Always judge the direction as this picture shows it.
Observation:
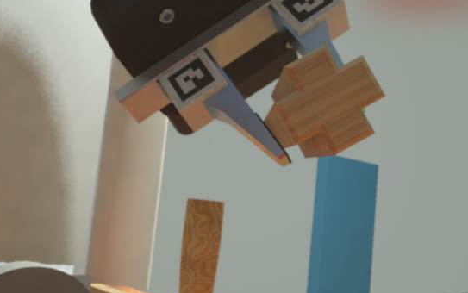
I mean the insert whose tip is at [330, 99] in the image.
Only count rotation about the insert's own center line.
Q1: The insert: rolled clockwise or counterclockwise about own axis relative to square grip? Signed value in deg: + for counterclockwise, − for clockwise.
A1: -5
